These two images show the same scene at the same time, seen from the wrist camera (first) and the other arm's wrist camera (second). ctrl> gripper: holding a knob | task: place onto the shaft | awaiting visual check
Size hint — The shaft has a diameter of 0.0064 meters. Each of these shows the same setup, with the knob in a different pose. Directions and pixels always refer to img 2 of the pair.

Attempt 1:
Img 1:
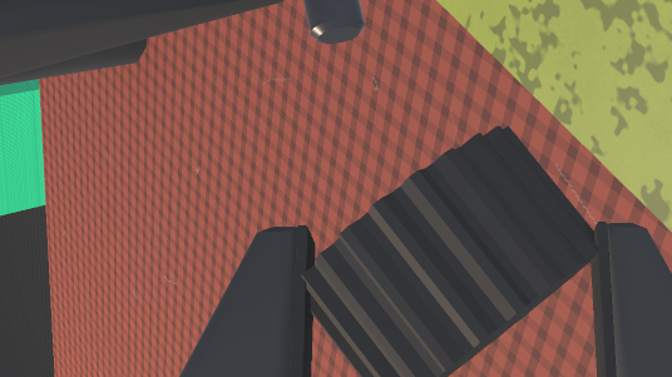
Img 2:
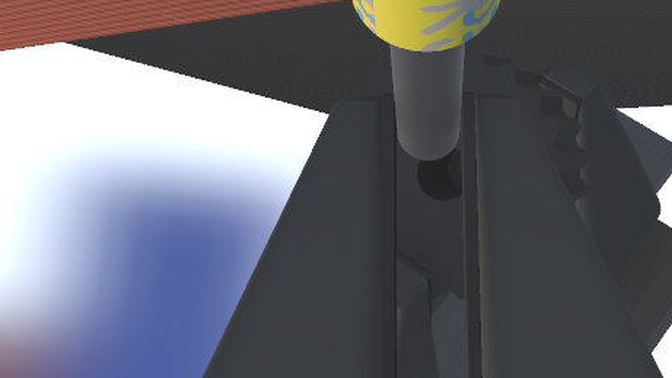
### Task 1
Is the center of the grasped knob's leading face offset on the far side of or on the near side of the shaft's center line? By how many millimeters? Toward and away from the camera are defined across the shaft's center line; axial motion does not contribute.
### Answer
3 mm to the far side

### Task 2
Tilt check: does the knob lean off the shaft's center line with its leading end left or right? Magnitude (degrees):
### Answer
15° left

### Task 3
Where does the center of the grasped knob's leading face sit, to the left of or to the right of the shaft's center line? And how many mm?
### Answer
2 mm right
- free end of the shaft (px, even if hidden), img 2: [428, 133]

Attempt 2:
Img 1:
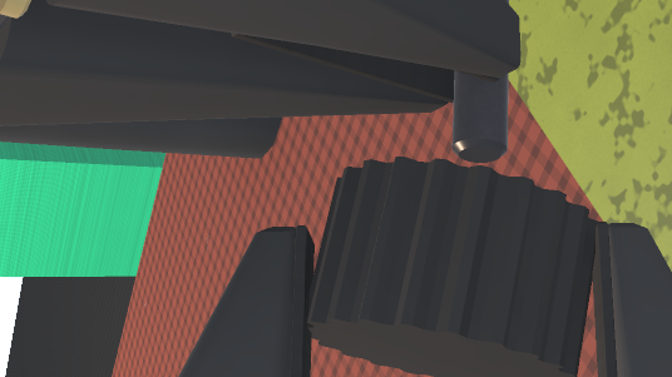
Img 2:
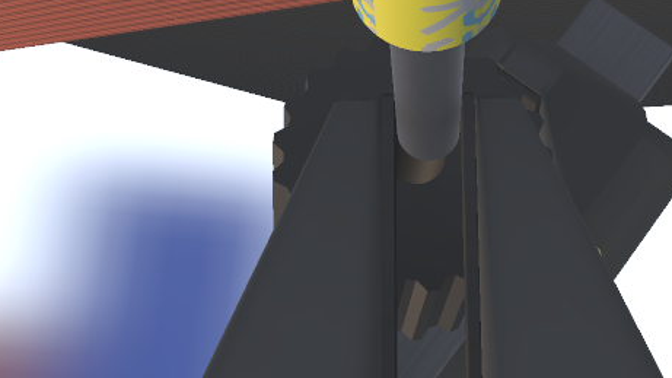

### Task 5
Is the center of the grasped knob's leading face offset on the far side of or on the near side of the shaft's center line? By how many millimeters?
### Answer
0 mm

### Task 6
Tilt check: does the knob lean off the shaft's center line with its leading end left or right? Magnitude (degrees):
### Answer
7° right

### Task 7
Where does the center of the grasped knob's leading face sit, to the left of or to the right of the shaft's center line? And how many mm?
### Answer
2 mm left
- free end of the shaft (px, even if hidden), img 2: [428, 133]

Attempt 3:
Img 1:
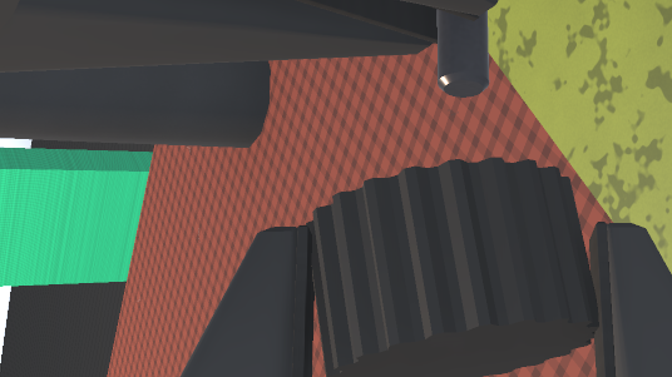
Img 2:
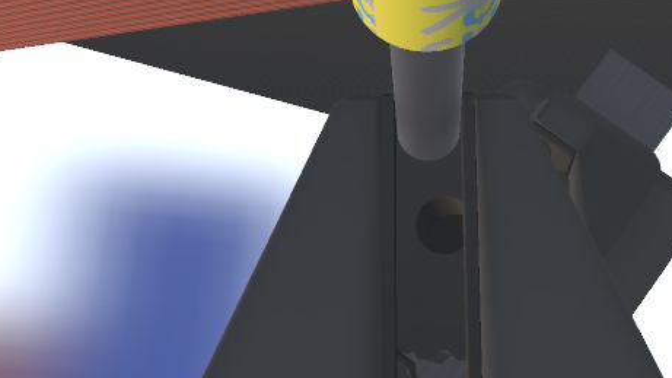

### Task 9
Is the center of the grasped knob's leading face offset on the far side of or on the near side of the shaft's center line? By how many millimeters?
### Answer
5 mm to the near side

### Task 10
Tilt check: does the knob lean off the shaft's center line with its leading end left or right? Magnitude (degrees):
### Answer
6° left

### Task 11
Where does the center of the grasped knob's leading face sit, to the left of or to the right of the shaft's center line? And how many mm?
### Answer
2 mm right
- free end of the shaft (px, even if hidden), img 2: [428, 133]

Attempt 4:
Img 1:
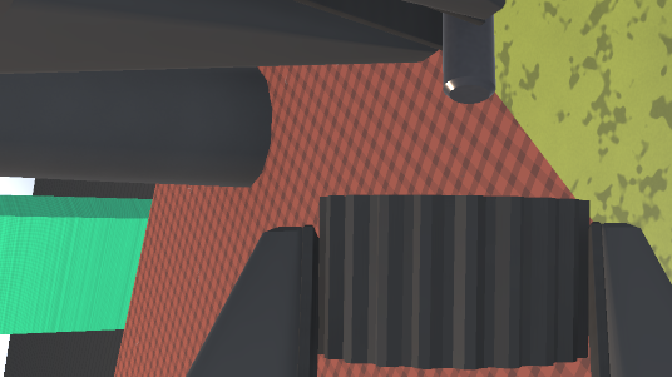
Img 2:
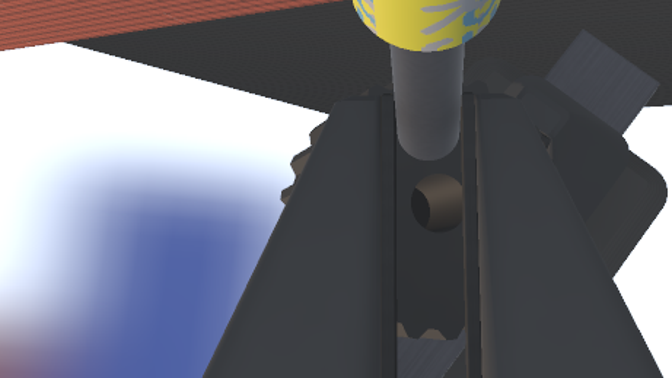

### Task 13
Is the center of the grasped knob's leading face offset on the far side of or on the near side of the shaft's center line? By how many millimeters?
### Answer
3 mm to the near side

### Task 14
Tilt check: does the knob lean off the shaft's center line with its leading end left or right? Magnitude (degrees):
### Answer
17° right

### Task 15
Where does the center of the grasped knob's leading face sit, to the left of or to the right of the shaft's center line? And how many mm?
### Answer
1 mm right
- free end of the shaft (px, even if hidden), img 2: [428, 133]
